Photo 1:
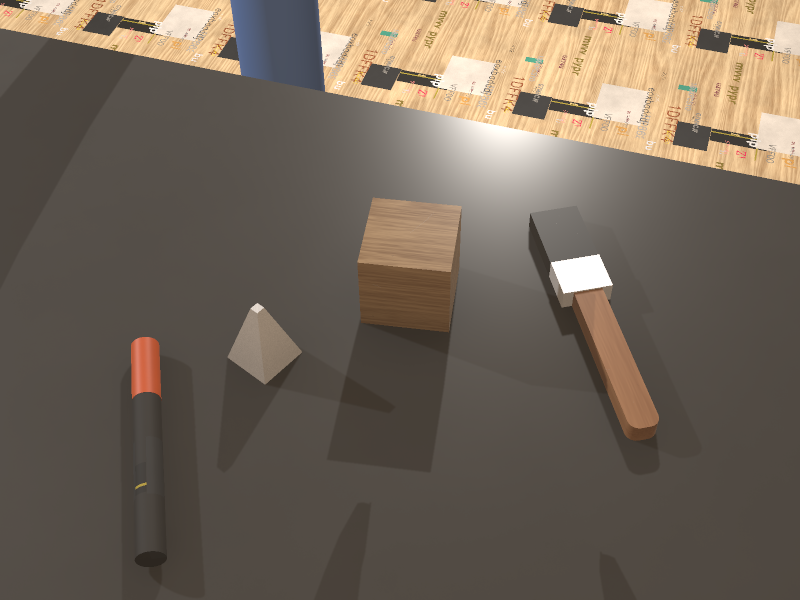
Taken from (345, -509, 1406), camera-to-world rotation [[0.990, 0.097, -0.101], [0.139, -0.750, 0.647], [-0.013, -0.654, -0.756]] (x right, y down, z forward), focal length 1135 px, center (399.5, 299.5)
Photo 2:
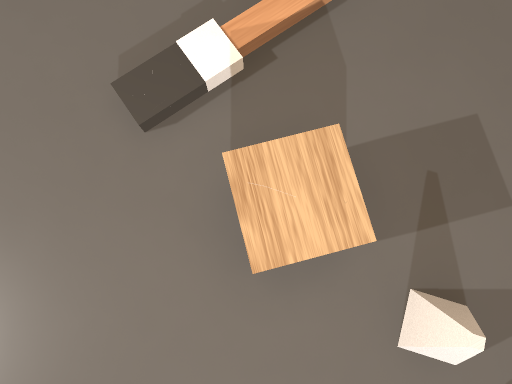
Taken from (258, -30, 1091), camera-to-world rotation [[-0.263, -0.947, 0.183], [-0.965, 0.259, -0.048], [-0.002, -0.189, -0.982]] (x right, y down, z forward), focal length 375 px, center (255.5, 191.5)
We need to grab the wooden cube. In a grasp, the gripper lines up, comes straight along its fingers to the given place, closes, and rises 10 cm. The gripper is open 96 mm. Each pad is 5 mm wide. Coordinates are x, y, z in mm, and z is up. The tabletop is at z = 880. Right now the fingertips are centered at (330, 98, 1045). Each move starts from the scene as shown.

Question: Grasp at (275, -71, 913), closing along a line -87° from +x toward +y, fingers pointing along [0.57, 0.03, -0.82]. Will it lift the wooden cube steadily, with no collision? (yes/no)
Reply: yes

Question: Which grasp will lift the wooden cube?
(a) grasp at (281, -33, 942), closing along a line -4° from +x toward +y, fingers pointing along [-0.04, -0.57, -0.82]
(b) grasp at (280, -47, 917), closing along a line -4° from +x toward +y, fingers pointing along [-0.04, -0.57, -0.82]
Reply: (b)

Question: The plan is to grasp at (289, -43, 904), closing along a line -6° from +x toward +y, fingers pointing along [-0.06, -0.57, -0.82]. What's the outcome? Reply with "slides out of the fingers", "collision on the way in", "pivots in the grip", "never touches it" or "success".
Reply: success

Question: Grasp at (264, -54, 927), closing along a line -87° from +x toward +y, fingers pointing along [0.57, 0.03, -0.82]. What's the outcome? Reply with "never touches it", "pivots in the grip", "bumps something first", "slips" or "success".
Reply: success

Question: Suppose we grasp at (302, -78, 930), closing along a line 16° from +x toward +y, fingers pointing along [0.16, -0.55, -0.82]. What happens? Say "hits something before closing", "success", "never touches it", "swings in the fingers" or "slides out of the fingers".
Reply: slides out of the fingers

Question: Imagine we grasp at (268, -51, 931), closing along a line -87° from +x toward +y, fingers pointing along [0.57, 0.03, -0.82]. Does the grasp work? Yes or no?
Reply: Yes

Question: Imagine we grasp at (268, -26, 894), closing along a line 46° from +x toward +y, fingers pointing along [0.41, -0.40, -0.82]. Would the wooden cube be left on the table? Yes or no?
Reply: Yes

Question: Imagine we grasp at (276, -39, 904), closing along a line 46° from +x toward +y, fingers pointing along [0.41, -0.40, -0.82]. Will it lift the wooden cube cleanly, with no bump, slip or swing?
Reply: No.

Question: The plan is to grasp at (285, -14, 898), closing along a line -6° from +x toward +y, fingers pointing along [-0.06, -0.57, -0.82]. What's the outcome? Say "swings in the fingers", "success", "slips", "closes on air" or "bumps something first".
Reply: closes on air

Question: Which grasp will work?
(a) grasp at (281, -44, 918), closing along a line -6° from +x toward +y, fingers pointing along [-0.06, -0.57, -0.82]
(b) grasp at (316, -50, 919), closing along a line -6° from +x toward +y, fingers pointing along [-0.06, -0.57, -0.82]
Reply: (a)
